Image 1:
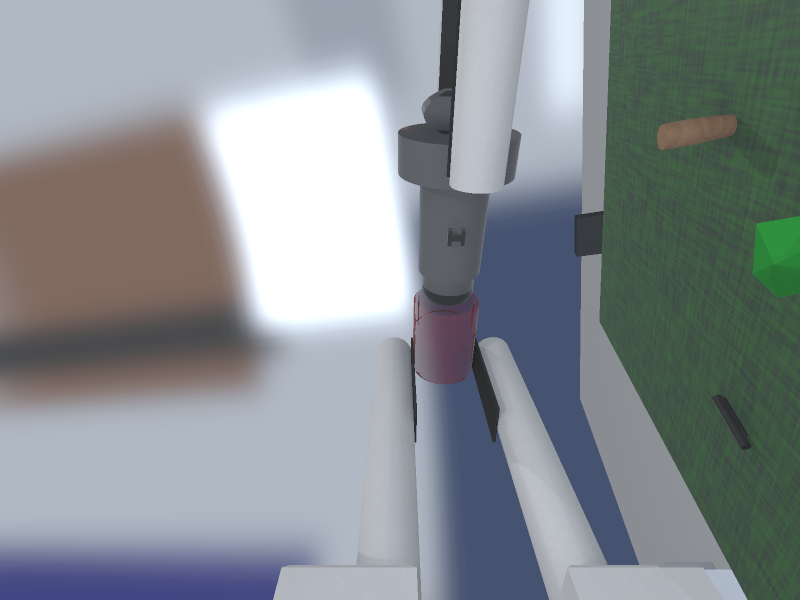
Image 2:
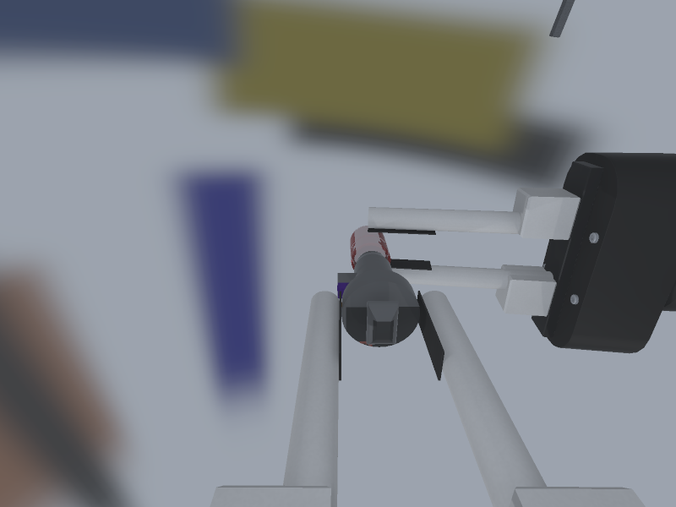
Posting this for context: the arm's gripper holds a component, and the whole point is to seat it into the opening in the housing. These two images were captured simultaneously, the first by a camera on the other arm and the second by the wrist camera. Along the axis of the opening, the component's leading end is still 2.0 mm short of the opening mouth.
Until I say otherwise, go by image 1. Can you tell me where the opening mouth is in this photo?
[446, 299]
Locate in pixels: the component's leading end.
[446, 293]
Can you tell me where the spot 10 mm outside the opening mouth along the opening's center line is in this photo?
[448, 271]
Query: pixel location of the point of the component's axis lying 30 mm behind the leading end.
[453, 201]
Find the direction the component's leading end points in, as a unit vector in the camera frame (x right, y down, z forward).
[0.00, 0.84, 0.54]
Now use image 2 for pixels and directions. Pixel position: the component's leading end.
[371, 263]
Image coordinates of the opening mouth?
[370, 261]
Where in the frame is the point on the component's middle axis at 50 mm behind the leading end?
[381, 318]
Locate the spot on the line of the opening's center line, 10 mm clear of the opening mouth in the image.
[372, 269]
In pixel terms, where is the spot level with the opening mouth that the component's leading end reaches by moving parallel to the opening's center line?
[370, 261]
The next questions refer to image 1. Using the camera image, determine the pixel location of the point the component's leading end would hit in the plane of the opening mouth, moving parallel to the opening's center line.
[446, 299]
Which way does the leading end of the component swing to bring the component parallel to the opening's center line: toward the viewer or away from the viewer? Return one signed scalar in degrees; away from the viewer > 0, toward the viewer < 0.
0
